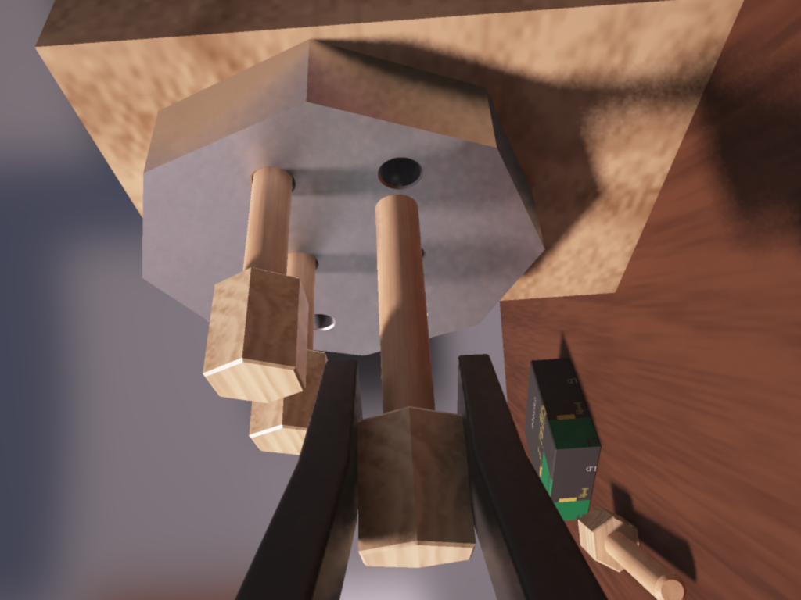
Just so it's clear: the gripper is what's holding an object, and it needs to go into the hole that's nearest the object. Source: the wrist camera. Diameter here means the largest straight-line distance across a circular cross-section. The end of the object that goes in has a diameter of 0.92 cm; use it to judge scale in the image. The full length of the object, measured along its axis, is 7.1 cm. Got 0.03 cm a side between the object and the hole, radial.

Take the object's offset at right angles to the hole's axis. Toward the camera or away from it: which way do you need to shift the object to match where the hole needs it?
Away
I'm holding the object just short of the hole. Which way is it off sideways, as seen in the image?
Left.
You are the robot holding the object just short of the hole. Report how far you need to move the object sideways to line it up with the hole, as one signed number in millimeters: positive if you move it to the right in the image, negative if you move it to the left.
+1.3 mm
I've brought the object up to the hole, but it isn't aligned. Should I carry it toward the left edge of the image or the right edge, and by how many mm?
The right edge, 1.3 mm
